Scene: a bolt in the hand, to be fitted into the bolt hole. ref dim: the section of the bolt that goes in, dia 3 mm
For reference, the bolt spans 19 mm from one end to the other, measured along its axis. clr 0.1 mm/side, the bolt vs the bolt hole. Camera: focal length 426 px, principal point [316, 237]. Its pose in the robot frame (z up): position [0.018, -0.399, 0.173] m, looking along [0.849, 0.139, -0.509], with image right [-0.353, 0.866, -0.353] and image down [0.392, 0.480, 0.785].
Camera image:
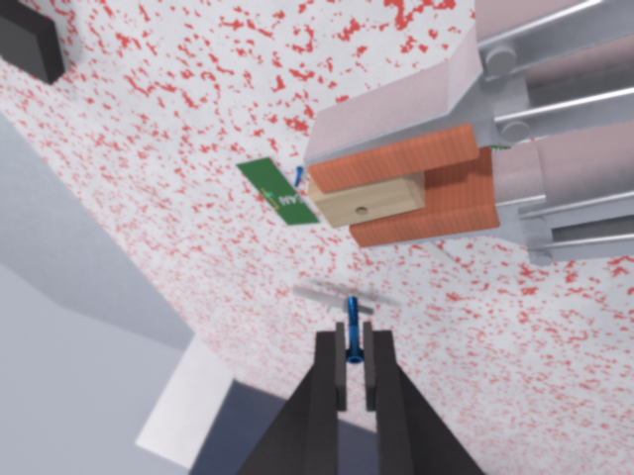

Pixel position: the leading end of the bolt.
[352, 299]
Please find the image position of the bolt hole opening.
[361, 211]
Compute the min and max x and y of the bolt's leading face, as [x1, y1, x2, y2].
[347, 295, 358, 302]
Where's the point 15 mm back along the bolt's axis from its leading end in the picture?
[354, 347]
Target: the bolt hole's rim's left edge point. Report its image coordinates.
[355, 210]
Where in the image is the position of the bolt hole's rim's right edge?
[368, 211]
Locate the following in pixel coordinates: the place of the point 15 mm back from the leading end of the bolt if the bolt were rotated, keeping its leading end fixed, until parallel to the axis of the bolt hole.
[348, 350]
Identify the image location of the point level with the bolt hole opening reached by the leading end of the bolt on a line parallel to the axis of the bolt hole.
[356, 258]
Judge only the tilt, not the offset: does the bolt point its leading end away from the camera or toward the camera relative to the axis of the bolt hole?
away
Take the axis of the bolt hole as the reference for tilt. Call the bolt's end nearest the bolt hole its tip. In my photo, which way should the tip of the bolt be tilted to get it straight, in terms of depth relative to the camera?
Toward the camera
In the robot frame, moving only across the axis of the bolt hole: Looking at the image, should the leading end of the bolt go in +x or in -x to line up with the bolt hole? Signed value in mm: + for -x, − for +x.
19.1
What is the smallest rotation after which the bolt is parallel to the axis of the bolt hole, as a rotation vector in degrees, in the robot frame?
[2, 8, -1]
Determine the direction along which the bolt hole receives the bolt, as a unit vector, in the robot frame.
[0.17, -0.18, -0.97]
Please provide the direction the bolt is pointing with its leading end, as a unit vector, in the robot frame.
[0.32, -0.21, -0.93]
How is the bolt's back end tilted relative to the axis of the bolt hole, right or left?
right
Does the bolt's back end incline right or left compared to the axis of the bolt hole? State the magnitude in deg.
right, 6°
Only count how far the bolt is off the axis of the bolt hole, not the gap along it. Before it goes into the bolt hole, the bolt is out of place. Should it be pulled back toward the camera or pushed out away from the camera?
Pulled back
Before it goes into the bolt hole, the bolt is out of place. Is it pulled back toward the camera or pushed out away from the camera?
Pushed out
